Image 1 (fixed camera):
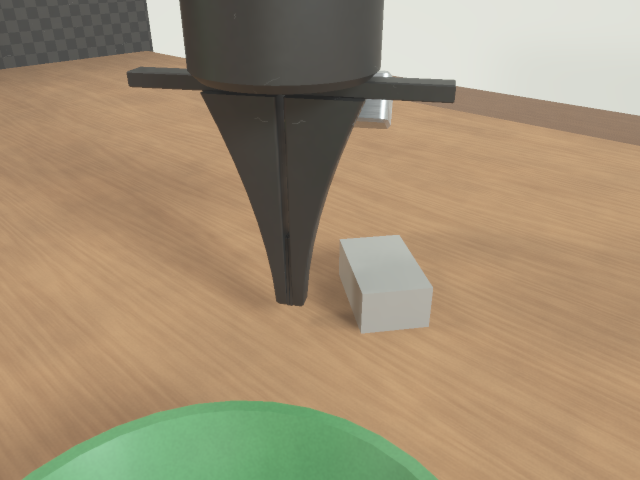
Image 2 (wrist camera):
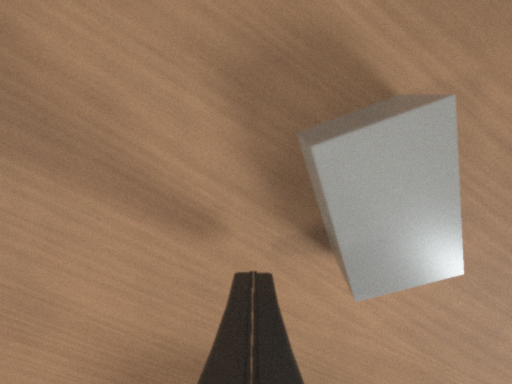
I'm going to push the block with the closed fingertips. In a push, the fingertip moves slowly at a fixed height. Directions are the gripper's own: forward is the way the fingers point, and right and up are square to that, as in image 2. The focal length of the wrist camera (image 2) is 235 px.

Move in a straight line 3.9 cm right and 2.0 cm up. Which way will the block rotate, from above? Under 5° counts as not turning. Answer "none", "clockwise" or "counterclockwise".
counterclockwise

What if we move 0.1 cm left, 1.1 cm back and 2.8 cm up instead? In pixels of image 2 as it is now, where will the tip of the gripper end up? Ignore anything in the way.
(249, 224)
